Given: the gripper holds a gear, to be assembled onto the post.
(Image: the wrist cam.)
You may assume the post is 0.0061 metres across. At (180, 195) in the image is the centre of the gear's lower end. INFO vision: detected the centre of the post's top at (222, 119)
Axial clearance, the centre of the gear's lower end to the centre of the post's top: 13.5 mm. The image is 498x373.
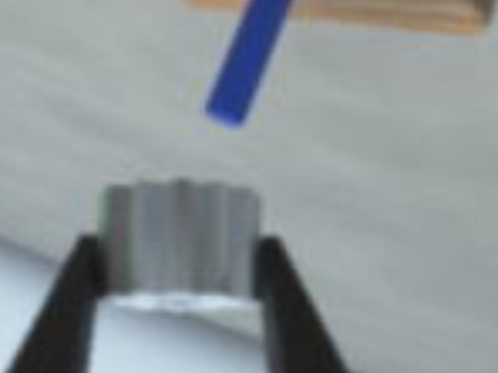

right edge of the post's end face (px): (242, 127)
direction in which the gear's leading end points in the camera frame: [0.01, -0.90, 0.44]
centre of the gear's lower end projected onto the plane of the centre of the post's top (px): (217, 103)
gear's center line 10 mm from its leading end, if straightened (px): (150, 264)
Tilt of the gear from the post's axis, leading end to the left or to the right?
left
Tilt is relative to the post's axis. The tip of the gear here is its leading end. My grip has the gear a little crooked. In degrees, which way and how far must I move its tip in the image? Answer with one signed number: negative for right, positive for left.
-21°
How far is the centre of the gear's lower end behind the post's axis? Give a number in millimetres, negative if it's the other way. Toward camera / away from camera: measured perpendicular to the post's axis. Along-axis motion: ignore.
-7.5
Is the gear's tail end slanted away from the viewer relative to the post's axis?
no
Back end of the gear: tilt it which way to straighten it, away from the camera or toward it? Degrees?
Away from the camera, 3°
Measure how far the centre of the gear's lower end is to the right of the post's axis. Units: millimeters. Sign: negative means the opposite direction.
-1.5
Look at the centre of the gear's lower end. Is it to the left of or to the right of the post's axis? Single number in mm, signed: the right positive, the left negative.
-1.5
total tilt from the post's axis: 21°
